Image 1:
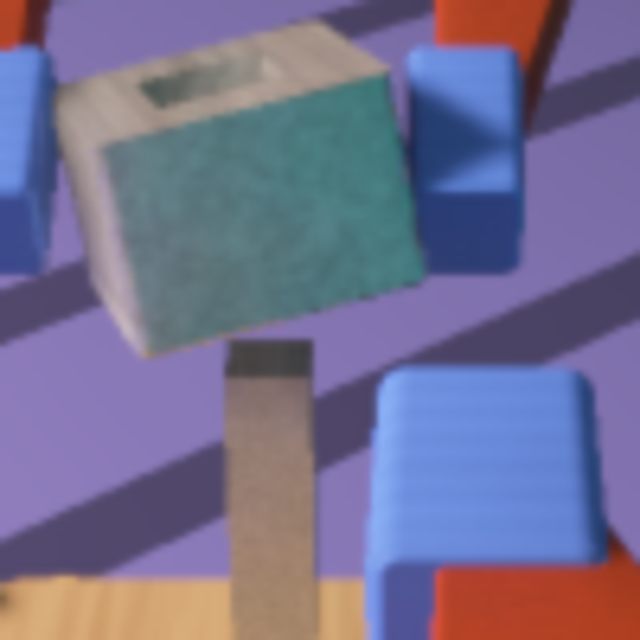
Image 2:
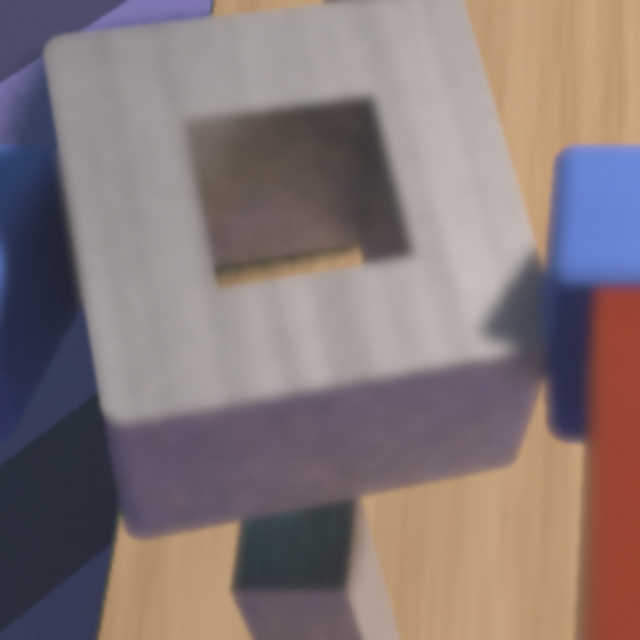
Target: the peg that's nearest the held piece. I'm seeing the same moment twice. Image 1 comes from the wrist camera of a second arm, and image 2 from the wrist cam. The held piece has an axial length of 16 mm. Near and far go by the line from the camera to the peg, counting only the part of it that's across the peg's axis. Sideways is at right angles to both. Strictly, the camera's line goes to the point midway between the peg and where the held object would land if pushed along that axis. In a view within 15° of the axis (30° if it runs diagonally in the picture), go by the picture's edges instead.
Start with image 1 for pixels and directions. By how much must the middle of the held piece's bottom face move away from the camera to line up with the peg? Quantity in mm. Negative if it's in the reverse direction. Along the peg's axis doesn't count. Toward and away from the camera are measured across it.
+8.0
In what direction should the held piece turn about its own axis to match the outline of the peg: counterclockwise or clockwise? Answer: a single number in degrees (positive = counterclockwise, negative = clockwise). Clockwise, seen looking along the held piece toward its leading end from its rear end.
-16.8
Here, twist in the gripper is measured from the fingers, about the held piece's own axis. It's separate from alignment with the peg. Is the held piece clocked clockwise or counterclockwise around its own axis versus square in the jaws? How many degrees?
counterclockwise, 16.3 deg
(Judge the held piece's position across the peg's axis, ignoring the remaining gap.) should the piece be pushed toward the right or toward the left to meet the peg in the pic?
toward the right
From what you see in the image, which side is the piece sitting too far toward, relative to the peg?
The left
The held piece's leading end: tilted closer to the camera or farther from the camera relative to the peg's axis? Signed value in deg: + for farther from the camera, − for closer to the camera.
-6.1
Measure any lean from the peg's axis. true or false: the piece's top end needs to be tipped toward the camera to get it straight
true
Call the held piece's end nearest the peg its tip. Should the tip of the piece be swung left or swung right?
It should be swung left.
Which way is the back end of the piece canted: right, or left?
It's canted left.
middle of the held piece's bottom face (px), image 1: [253, 281]
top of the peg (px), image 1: [269, 358]
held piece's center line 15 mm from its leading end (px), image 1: [213, 90]
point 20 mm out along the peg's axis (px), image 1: [264, 122]
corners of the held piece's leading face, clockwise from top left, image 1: [89, 281], [353, 211], [433, 282], [140, 362]
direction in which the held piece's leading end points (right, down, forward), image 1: [0.17, 0.90, 0.41]
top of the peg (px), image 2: [295, 537]
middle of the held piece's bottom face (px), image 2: [292, 329]
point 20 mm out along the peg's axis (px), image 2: [233, 363]
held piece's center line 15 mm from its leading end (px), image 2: [298, 196]
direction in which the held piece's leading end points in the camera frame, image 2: [-0.18, 0.48, 0.86]
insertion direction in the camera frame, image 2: [0.00, 0.57, 0.82]
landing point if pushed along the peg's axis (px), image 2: [318, 418]
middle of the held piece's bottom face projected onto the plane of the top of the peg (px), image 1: [256, 405]
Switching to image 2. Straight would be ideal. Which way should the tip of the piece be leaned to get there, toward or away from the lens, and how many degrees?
Toward the lens, 9.0°
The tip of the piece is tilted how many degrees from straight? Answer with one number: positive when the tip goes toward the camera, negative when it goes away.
-9.0°
